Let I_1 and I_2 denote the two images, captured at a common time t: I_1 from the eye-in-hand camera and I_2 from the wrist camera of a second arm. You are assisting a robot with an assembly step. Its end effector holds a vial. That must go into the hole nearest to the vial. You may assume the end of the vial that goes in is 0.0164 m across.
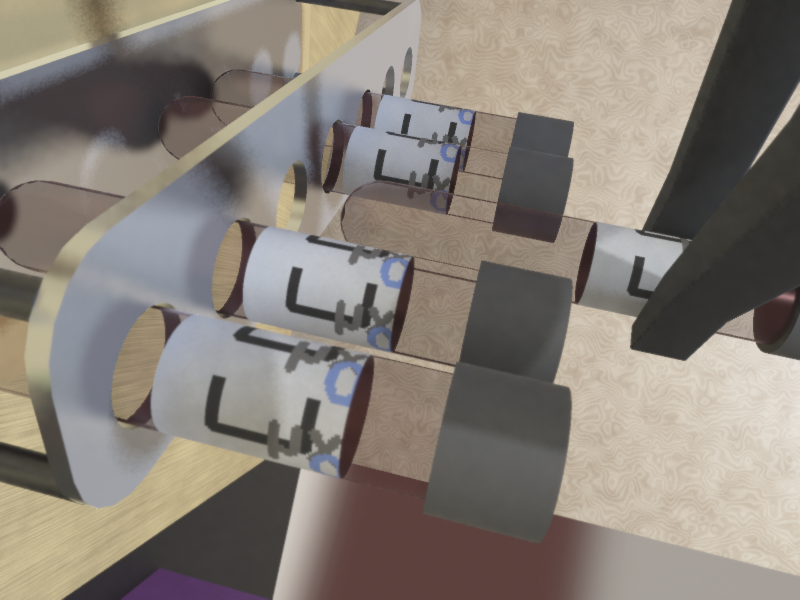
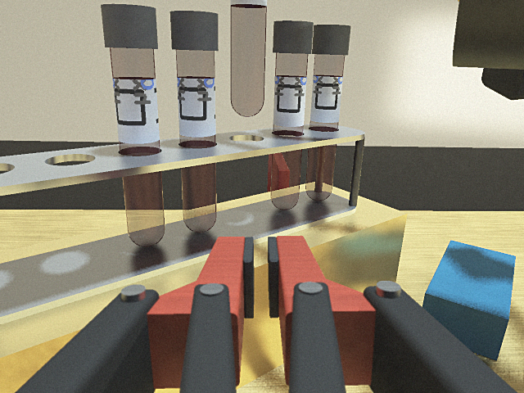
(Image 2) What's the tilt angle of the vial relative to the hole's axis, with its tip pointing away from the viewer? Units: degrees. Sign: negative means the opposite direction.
0
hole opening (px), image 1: (292, 203)
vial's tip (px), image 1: (342, 213)
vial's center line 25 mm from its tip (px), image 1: (462, 238)
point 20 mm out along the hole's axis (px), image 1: (386, 222)
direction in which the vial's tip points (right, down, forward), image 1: [-0.97, -0.21, 0.12]
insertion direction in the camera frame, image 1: [-0.97, -0.21, 0.13]
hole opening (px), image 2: (246, 138)
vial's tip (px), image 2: (247, 116)
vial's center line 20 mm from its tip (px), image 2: (247, 74)
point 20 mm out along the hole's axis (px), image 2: (247, 97)
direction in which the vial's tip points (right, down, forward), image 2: [-0.03, 0.94, 0.35]
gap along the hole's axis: 10.9 mm
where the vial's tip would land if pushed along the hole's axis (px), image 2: (246, 138)
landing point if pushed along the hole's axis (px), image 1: (292, 203)
